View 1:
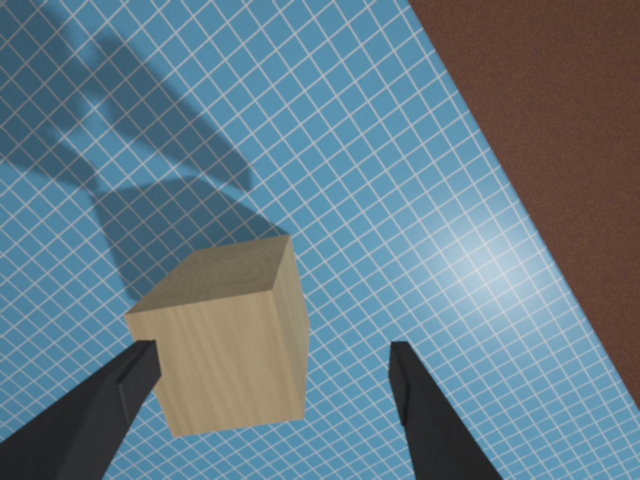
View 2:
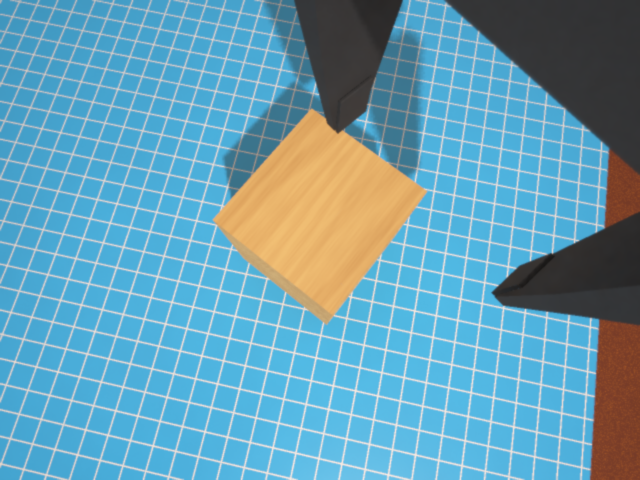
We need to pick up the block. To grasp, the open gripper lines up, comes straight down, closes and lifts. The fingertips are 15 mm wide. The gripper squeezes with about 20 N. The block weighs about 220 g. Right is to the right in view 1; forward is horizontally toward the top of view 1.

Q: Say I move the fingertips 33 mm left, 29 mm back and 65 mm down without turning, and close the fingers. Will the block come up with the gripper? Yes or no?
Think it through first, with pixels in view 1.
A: Open fingertips: (161, 327) and (305, 328)
Their height above the table: 42 mm
Way in: clear.
The fingers overlap it by 40 mm from their tips.
Width at the pads: 67 mm
Once gripped, the pads press on it about 10° from head-on.
Weight: about 220 g
Center of mass: (239, 320), 5 mm horizontally from the middle of where it's gripped
The pads can hold that.
Answer: Yes

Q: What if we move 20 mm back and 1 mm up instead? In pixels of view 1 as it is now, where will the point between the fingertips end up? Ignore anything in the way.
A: (275, 407)

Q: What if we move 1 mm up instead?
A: (273, 360)

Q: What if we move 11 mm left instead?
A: (241, 357)

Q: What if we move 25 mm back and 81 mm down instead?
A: (293, 308)
